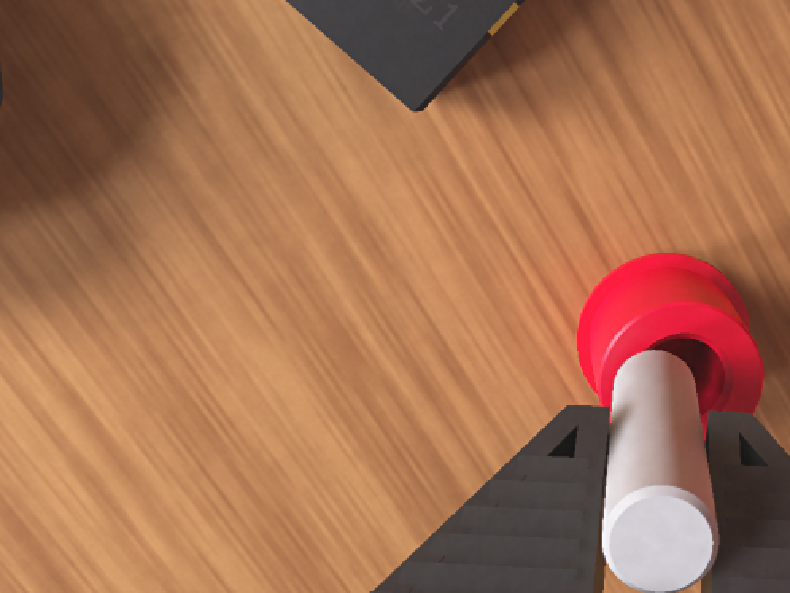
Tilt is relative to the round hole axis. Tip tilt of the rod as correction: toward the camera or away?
As correction, the tip should be tilted 5° toward the camera.
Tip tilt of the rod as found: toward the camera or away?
As found, the tip is tilted 5° away from the camera.
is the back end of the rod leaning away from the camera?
no
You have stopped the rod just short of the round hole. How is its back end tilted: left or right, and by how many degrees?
Left, 6°
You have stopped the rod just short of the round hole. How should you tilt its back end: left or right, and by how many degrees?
Right, 6°
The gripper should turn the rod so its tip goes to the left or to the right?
So the tip goes to the left.
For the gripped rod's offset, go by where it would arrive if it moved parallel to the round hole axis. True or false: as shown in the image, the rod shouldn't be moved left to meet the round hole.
True
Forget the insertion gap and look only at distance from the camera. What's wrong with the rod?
Too close to the camera.
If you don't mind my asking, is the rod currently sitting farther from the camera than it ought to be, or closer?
closer
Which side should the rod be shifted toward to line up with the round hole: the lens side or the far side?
the far side
